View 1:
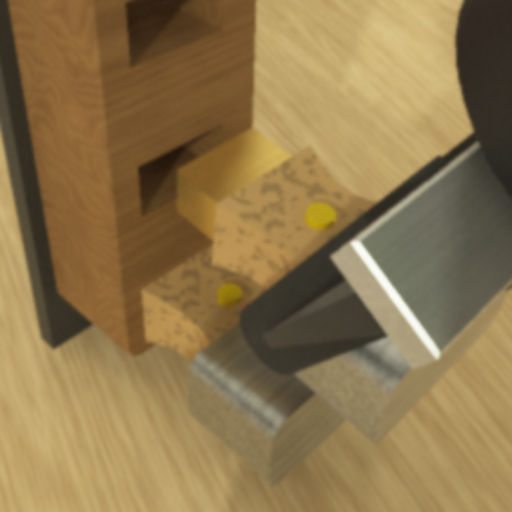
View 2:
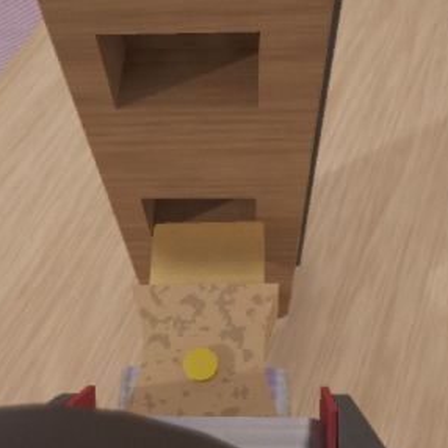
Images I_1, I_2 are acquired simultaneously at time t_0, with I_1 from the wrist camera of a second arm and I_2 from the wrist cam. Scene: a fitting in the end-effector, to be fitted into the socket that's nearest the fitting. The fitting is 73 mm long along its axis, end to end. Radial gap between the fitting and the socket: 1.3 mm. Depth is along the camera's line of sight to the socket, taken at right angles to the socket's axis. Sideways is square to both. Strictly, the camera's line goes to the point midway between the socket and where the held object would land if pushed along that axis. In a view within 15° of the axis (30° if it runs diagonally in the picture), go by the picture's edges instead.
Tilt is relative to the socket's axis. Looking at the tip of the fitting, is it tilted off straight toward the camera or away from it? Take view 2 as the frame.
Toward
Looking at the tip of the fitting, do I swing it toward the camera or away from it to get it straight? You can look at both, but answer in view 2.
Away
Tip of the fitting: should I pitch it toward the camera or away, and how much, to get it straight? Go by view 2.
Away, 6°
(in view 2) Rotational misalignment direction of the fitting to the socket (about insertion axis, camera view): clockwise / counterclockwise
counterclockwise
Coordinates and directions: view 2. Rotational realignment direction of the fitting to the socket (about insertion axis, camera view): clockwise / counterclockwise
clockwise
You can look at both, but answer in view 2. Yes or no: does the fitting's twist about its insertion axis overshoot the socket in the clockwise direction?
No
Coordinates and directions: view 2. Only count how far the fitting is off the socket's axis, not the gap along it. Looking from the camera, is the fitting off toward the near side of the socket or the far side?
Near side
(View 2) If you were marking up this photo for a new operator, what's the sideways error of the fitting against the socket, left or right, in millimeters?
Right, 2.8 mm
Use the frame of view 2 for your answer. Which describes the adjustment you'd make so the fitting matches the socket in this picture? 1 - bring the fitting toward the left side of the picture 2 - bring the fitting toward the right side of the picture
1
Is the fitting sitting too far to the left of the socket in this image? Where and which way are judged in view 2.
No
